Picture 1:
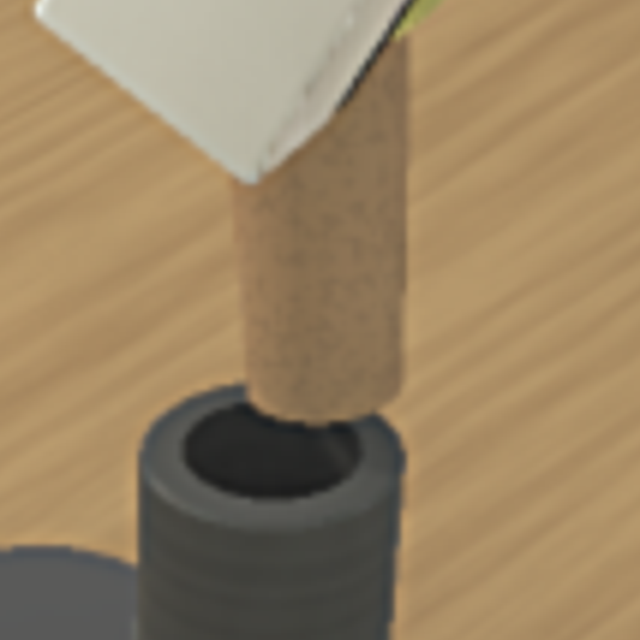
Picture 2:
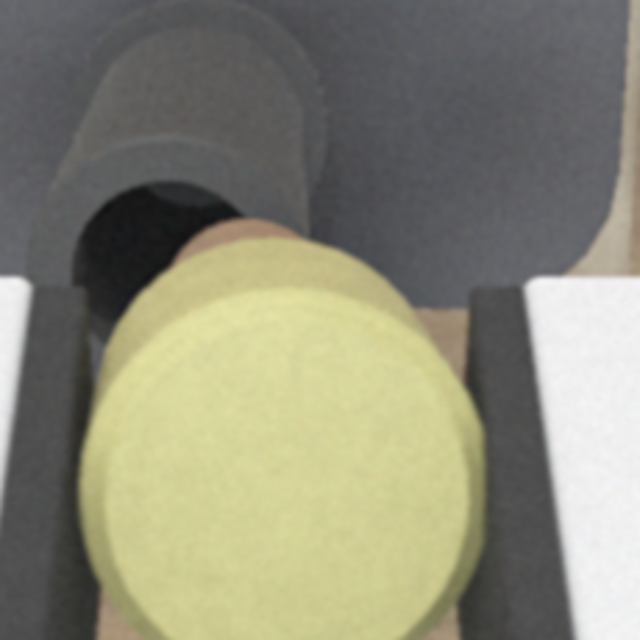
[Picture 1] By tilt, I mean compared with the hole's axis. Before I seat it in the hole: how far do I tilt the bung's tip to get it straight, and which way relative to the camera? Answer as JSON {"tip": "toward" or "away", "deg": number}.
{"tip": "away", "deg": 6}
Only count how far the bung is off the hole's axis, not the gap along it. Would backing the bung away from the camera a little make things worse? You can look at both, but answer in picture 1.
Yes
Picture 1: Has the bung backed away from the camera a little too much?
Yes
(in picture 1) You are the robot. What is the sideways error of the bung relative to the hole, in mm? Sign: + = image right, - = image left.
+3.2 mm
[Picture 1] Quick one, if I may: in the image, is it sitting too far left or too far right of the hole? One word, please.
right
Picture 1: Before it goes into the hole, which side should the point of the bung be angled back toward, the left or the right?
It should be angled back toward the left.
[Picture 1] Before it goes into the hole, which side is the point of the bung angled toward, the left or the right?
It's angled toward the right.
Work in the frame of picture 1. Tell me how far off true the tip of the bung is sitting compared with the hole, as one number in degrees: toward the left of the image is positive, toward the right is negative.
-4°
